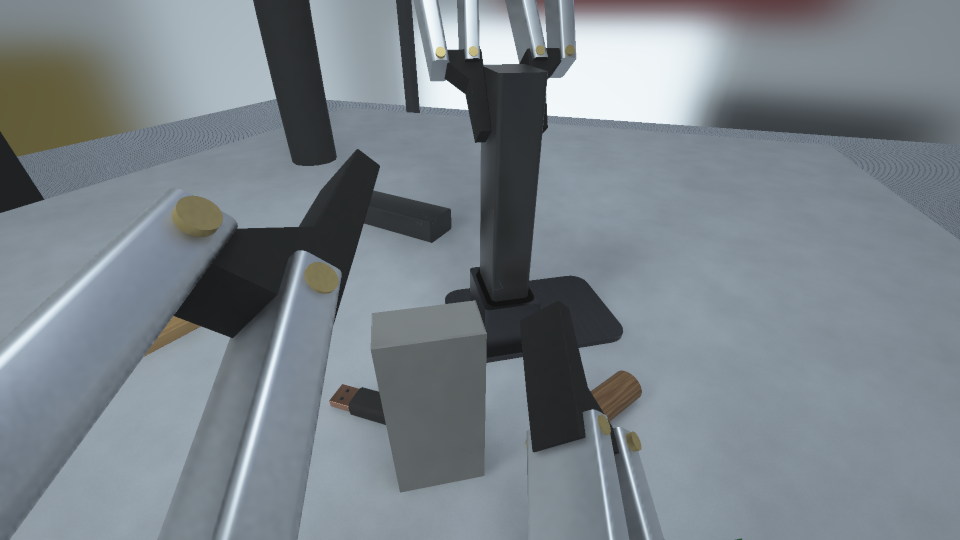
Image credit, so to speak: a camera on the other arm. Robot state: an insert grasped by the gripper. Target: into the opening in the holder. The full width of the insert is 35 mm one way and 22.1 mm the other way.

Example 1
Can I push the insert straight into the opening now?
Yes. It's lined up and straight, so guide it straight in.
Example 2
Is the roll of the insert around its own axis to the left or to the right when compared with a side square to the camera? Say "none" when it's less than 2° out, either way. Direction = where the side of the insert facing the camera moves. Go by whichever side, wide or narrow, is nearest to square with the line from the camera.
Right
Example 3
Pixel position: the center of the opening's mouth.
(503, 284)
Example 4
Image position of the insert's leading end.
(502, 282)
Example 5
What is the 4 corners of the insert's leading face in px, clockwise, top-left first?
(479, 270), (511, 266), (529, 297), (492, 301)
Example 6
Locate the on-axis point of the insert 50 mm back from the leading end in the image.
(506, 207)
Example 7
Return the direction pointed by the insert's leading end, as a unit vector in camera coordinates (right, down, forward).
[0.00, 0.83, 0.56]
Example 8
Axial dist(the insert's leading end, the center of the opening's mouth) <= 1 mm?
Yes
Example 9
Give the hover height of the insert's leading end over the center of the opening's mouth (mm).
0 mm
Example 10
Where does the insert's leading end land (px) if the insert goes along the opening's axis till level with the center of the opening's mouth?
(502, 283)
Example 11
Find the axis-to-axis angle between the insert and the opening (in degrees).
0°
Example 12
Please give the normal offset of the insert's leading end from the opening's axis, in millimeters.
1 mm
